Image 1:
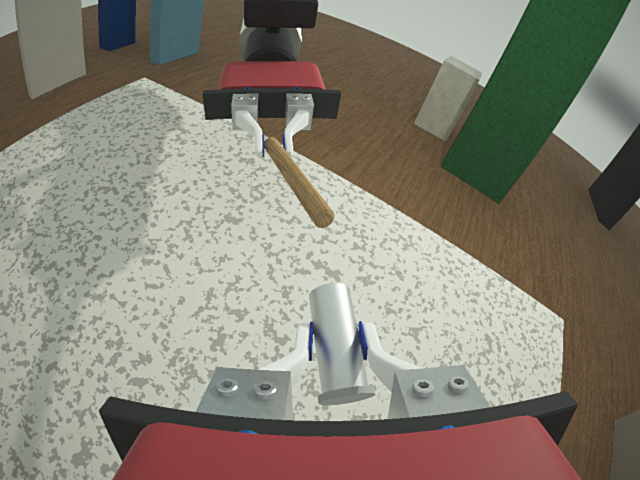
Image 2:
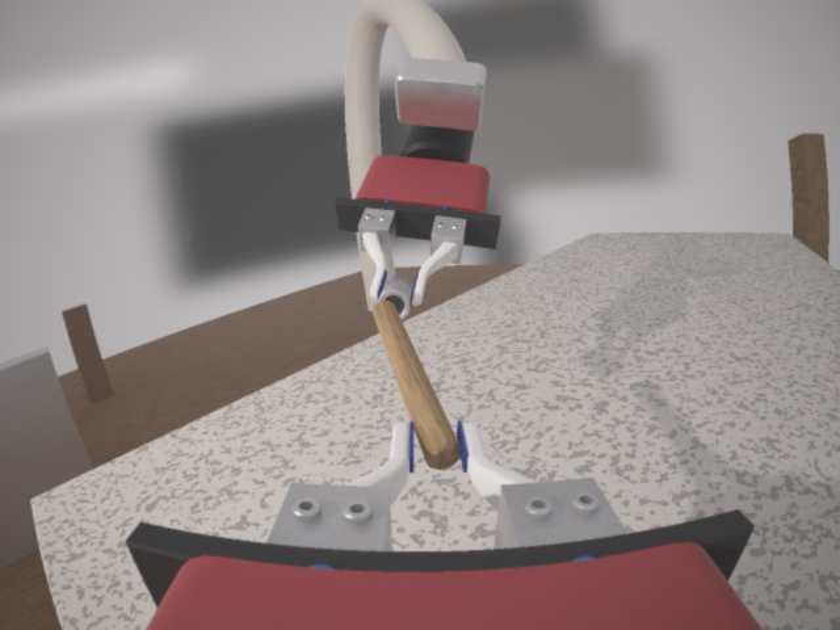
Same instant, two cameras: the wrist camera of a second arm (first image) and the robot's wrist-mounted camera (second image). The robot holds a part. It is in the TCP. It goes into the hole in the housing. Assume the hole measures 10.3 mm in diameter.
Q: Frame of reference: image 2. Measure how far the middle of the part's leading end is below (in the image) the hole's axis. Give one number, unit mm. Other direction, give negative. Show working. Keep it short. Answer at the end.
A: Leading end at (383, 309), hole at (393, 306)
Gap along the axis ≈ 29.7 mm
Pushed straight in, it lands at (388, 295)
Its miss has a component of 10.9 px up in the image
Scale that way ≈ 2.14 px/mm
Offset = 10.9 / 2.14 = 5.1 mm
Answer: -5.1
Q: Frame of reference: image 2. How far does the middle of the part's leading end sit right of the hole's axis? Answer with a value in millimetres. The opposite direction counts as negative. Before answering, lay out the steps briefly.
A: Leading end at (383, 309), hole at (393, 306)
Gap along the axis ≈ 29.7 mm
Pushed straight in, it lands at (388, 295)
Its miss has a component of 5.0 px left
Scale that way ≈ 2.18 px/mm
Offset = 5.0 / 2.18 = 2.3 mm
Answer: -2.3
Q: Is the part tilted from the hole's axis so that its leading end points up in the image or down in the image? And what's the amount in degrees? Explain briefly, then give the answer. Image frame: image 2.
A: Leading end at (383, 309)
50 mm back along its center line: (413, 382)
If it were straight, that would be at (370, 347)
The difference has a component of 37.9 px down in the image
At about 3.29 px/mm, that's 37.9 / 3.29 = 11.5 mm
Its tail end leans asin(11.5 / 50) = 13° that way, so its leading end points up in the image
Answer: up, 13 deg
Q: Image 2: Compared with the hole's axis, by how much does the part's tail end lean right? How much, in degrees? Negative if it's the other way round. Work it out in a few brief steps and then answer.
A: Leading end at (383, 309)
50 mm back along its center line: (413, 382)
If it were straight, that would be at (370, 347)
The difference has a component of 41.4 px right
At about 3.5 px/mm, that's 41.4 / 3.5 = 11.8 mm
Its tail end leans asin(11.8 / 50) = 14° that way, so its leading end points left
Answer: 14
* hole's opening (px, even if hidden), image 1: (329, 292)
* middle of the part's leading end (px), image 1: (325, 220)
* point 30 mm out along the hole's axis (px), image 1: (318, 228)
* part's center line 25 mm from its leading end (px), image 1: (303, 189)
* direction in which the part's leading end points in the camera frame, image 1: [0.38, 0.61, -0.70]
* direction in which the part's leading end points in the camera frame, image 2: [-0.24, -0.44, 0.86]
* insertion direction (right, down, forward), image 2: [0.00, -0.23, 0.97]
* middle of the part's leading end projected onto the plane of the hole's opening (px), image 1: (337, 285)
